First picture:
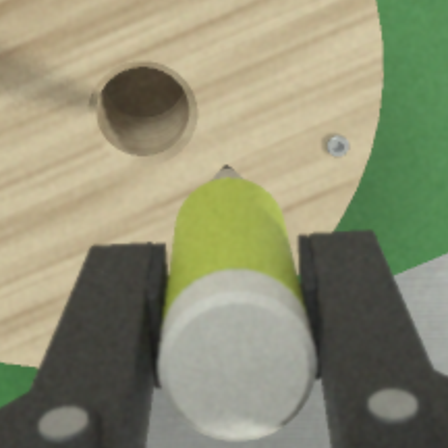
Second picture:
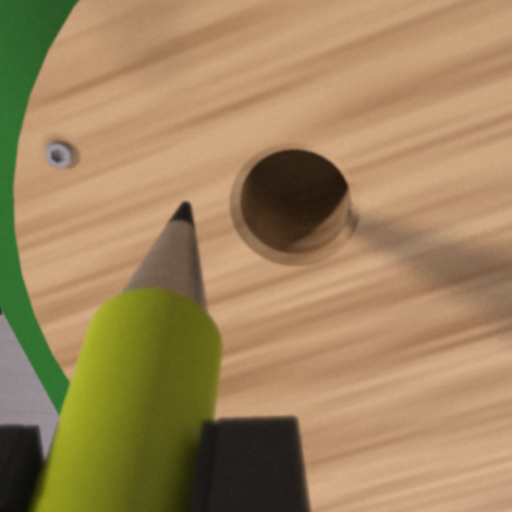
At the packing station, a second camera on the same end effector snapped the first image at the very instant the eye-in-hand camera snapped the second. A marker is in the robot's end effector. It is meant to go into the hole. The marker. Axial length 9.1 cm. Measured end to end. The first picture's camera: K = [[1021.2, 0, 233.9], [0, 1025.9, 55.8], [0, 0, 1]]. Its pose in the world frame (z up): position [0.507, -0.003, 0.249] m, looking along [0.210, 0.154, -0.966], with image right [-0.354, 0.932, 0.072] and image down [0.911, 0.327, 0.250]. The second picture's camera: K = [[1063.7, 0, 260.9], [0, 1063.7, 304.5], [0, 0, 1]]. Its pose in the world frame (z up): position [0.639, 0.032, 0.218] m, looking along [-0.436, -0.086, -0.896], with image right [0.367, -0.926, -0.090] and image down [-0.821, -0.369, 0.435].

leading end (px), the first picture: (226, 169)
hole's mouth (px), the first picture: (142, 114)
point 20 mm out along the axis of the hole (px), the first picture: (141, 145)
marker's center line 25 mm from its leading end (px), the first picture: (228, 204)
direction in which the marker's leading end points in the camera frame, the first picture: [-0.02, -0.14, 0.99]
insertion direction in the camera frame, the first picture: [-0.07, -0.25, 0.97]
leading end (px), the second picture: (185, 206)
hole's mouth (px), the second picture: (294, 206)
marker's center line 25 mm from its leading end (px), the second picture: (168, 285)
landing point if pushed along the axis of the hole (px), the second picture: (201, 170)
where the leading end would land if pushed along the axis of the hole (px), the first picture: (221, 139)
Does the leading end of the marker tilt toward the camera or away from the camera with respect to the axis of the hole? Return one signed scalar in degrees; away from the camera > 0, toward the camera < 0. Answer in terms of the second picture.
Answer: -5
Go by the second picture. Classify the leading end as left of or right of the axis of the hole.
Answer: left
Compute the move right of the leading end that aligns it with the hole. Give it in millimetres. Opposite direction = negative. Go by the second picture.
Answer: 17.9
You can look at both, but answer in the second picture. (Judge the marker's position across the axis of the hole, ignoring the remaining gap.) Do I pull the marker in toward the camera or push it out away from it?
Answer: Push it out away from the camera, 1.4 mm.
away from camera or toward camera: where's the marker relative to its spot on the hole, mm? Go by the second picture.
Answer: toward camera, 1.4 mm
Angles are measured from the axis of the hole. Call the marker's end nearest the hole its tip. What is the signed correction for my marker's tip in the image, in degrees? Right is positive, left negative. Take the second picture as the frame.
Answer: 4°
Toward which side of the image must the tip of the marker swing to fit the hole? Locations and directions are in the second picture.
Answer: Right
